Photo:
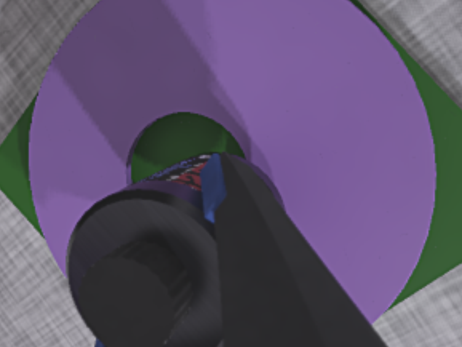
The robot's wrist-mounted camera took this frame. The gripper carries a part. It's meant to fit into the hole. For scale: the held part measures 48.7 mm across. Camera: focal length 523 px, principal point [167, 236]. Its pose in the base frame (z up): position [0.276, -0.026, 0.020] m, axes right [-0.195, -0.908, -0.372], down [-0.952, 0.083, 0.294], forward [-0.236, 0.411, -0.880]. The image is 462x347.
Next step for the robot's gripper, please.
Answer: Move the part 17 mm left and 11 mm toward the top of the picture. Then guide it straight in.
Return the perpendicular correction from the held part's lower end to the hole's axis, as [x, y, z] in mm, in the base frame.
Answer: [14.0, 14.8, 0.0]
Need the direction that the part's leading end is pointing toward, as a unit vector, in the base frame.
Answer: [0.00, 0.01, -1.00]
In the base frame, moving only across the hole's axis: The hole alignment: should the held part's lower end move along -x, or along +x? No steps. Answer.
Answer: +x
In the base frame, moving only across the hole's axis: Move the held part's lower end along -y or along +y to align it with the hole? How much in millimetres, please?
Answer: 15 mm +y
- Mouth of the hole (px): [185, 179]
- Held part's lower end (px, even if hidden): [218, 220]
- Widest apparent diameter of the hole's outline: 132 px
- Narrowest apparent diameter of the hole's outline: 121 px
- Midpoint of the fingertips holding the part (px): [167, 249]
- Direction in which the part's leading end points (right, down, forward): [0.37, -0.29, 0.88]
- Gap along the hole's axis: 13 mm
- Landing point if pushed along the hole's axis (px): [228, 211]
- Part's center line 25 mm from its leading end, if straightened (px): [195, 241]
